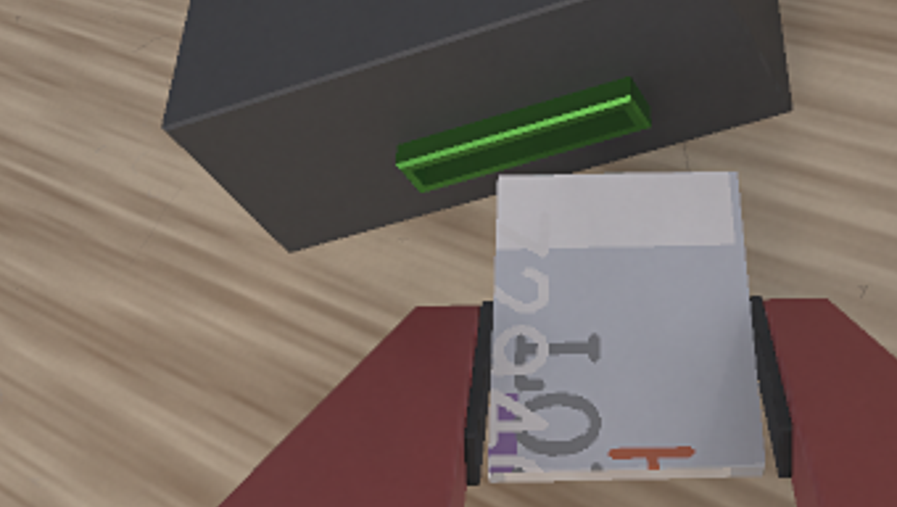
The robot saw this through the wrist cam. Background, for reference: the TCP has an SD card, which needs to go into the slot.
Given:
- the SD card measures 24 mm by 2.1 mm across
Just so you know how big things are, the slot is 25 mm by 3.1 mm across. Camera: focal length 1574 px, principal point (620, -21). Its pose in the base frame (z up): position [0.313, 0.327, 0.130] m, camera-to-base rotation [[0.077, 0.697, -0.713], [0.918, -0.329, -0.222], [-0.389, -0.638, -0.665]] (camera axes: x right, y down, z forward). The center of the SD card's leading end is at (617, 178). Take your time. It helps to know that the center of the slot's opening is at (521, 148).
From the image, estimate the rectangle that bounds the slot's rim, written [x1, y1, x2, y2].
[410, 108, 635, 186]
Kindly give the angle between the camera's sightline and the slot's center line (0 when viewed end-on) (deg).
52
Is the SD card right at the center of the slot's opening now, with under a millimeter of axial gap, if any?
no
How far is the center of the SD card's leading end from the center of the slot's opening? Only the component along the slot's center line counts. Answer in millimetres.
8.0 mm
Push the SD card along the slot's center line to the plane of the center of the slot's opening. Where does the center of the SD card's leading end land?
(615, 116)
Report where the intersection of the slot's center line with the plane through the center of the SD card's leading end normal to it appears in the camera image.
(520, 210)
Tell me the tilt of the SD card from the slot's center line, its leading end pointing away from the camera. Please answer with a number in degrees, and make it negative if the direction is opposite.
0
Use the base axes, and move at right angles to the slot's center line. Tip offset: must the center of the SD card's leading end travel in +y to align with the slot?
no
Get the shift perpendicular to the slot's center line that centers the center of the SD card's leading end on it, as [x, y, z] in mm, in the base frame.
[-0.6, -11.2, -0.7]
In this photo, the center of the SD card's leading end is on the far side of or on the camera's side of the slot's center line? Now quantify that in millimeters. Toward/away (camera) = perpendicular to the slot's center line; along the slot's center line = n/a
5.2 mm to the camera's side
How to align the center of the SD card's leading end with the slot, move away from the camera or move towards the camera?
away
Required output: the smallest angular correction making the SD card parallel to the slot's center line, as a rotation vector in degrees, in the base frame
[0, 0, 0]
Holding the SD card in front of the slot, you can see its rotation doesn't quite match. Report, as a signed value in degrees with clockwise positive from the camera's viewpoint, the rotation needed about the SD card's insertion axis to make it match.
-23 degrees
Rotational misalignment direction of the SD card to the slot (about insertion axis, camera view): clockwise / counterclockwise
clockwise
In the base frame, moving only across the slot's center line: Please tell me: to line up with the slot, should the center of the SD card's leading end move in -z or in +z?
-z
